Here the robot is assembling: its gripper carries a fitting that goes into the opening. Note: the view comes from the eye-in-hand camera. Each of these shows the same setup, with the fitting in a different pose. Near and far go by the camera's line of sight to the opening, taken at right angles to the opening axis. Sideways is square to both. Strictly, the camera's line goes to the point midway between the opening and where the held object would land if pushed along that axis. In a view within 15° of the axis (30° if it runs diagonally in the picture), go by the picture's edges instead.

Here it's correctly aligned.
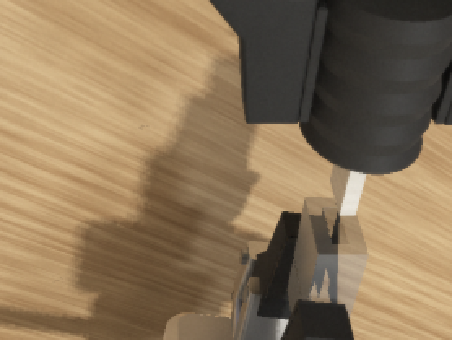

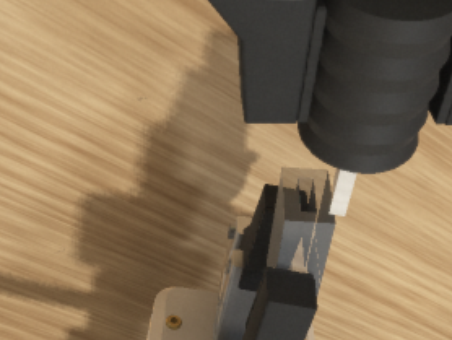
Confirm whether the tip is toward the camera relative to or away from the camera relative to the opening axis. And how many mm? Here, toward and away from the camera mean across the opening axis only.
4.3 mm toward

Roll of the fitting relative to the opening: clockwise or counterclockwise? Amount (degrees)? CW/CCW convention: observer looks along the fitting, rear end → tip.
9.3 degrees clockwise

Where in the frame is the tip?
(338, 198)

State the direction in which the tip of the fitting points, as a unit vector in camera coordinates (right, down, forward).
[-0.03, 0.68, 0.73]

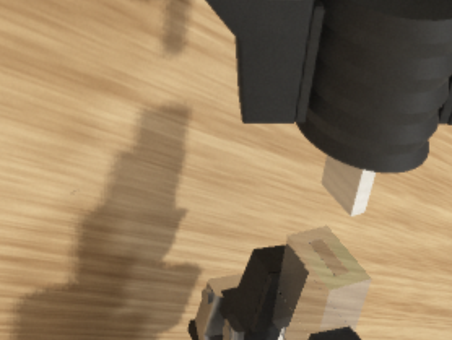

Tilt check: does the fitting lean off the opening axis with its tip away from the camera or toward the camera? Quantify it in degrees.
0.0 degrees

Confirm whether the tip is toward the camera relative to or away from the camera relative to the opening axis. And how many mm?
0.1 mm away

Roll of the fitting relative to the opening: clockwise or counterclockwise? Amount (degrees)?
0.3 degrees counterclockwise

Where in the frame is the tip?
(341, 198)

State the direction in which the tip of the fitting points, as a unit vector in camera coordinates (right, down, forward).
[-0.01, 0.68, 0.73]

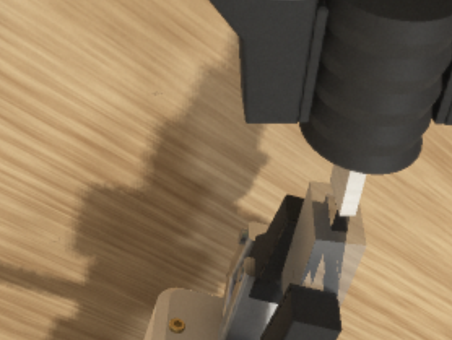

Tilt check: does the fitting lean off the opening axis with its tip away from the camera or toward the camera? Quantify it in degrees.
0.1 degrees toward

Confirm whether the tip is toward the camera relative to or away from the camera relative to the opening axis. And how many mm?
0.1 mm toward

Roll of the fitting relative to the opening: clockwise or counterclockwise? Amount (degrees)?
4.7 degrees counterclockwise

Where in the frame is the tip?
(341, 198)

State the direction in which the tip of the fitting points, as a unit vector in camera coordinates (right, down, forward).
[-0.01, 0.68, 0.73]

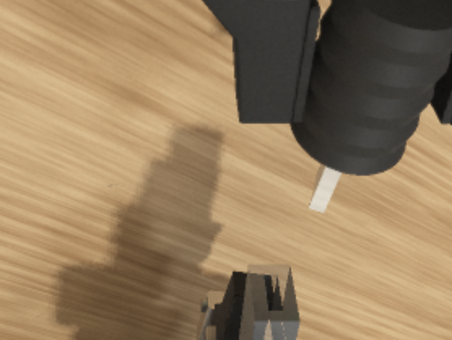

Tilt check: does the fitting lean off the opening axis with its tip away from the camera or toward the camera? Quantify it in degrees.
0.8 degrees away

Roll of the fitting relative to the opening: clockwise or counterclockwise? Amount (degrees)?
15.7 degrees clockwise

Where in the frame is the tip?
(319, 194)

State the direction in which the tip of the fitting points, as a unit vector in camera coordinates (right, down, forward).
[-0.16, 0.64, 0.76]
